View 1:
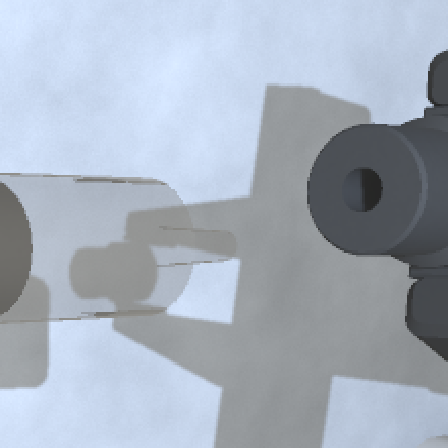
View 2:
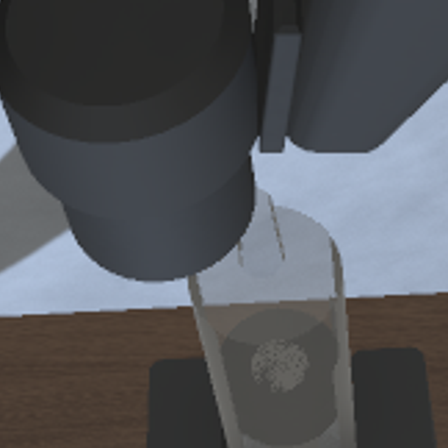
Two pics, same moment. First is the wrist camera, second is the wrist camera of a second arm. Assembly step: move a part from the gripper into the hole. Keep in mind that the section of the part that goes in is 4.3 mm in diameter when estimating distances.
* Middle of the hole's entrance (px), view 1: x=361, y=189
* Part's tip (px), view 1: x=225, y=245
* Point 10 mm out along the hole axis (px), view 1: x=304, y=188
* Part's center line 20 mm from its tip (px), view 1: x=91, y=247
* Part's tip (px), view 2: x=253, y=204
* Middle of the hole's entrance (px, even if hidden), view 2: x=161, y=199
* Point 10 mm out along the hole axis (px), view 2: x=177, y=259
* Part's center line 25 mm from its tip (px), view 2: x=273, y=329
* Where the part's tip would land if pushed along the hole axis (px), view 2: x=238, y=115
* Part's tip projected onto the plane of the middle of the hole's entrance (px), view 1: x=306, y=245

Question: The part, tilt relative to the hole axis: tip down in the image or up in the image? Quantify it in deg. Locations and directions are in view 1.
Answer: 0°

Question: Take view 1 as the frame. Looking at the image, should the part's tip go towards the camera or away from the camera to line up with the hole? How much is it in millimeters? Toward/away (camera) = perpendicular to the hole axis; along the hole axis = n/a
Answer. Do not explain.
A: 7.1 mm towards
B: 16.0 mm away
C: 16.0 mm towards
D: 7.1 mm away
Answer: A

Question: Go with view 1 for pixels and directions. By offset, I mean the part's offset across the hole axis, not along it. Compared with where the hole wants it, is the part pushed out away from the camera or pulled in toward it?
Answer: Pushed out

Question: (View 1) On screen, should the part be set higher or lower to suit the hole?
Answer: higher

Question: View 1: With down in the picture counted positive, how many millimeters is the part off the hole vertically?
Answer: 6.5 mm

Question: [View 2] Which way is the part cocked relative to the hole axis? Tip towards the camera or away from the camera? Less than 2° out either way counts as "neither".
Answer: neither

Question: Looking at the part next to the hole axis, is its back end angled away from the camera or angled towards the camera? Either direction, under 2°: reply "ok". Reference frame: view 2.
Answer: ok
